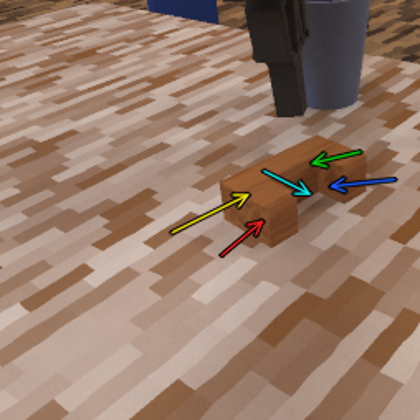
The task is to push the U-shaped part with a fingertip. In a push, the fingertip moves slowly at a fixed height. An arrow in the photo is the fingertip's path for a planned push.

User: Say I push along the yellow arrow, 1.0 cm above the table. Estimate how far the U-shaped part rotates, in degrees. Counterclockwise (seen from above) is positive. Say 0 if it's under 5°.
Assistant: -11
